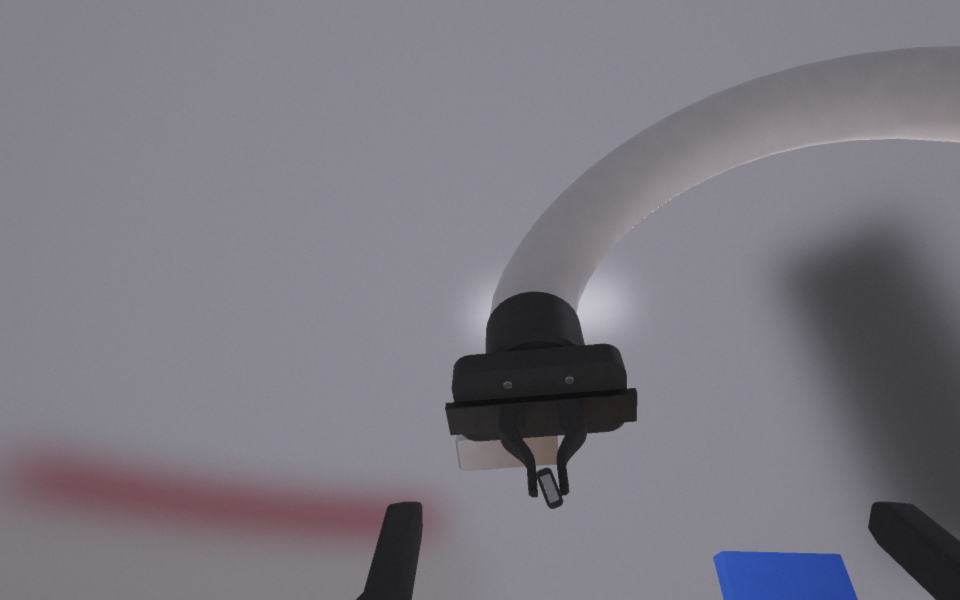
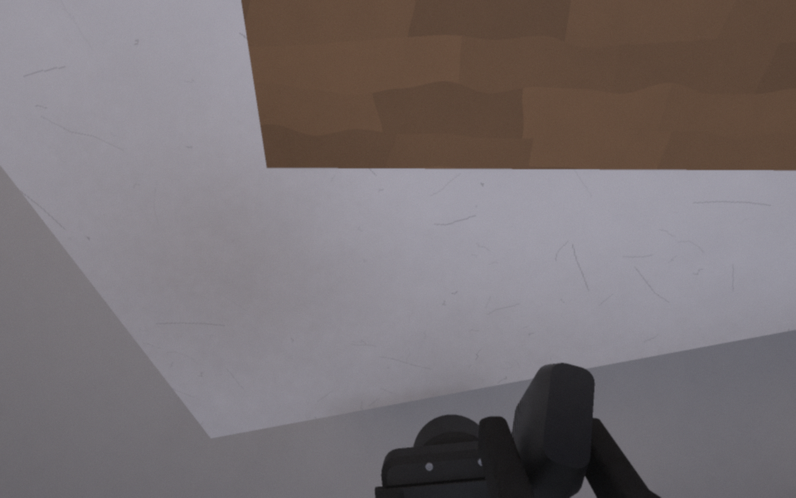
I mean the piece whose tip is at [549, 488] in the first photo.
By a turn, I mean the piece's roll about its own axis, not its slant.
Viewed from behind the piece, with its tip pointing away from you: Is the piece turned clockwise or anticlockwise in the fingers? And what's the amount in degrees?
17° clockwise
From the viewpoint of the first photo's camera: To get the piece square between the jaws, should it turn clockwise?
Yes
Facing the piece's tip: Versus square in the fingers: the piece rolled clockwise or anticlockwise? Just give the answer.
Anticlockwise
